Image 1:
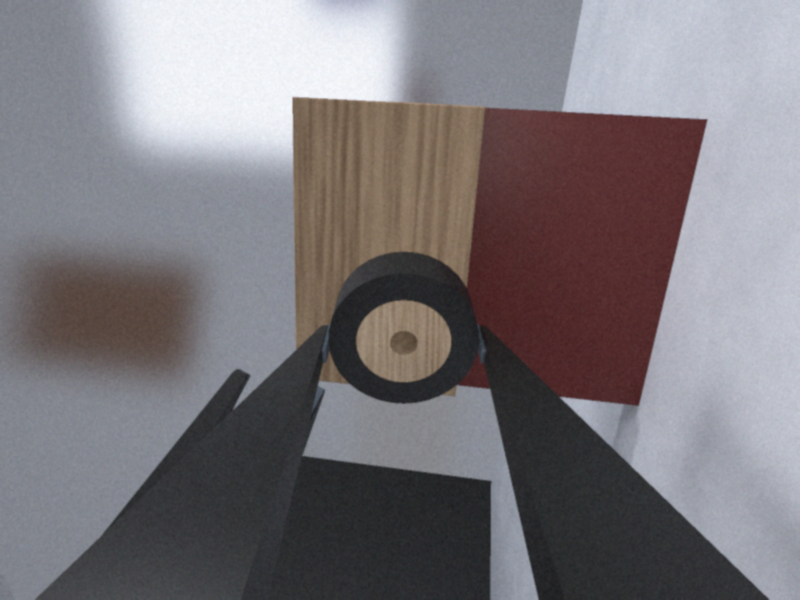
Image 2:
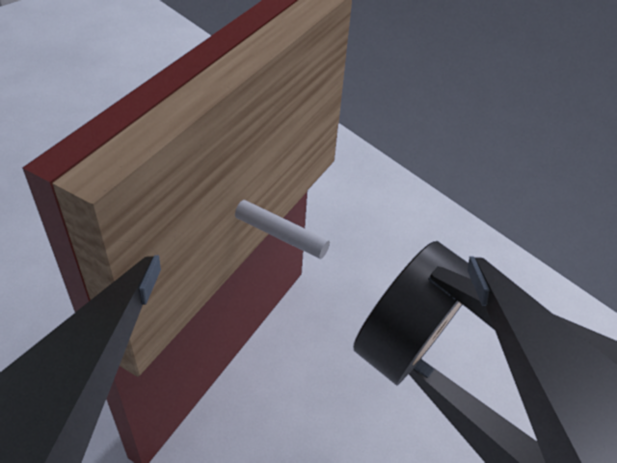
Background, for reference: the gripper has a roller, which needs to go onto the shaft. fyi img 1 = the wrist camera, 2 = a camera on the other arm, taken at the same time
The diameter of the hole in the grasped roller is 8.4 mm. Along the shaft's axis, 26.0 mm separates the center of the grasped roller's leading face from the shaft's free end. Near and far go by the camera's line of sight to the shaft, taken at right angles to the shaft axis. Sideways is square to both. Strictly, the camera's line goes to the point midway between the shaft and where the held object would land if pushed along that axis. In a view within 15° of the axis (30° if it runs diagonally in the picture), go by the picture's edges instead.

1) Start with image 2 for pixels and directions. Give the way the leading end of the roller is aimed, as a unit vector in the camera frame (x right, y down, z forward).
[-0.76, -0.58, 0.29]

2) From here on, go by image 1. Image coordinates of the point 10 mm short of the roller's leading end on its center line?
[403, 329]

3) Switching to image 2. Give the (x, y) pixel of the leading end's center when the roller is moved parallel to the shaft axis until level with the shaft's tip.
[326, 261]

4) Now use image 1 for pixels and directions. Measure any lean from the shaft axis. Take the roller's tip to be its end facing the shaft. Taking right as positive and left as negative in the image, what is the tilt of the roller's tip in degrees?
-10°

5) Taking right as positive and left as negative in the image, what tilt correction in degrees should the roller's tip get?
10°

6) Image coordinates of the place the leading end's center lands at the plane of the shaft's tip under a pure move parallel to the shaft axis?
[412, 292]

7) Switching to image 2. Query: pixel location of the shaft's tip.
[324, 249]

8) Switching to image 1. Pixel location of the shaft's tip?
[390, 296]

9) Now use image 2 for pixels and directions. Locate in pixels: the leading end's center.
[394, 295]

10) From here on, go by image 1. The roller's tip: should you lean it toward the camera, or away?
away

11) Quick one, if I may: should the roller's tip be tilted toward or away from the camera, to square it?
Away

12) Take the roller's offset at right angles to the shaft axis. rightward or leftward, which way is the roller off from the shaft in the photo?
rightward

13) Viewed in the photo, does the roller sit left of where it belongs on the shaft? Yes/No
No

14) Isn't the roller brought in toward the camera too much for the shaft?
Yes

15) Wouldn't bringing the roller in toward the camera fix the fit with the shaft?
No

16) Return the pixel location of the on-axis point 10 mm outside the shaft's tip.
[386, 304]

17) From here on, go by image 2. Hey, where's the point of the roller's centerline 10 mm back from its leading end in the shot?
[419, 314]

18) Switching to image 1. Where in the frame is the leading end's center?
[403, 314]

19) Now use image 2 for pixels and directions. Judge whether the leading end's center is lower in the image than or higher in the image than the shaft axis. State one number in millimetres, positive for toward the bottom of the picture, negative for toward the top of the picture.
3.3
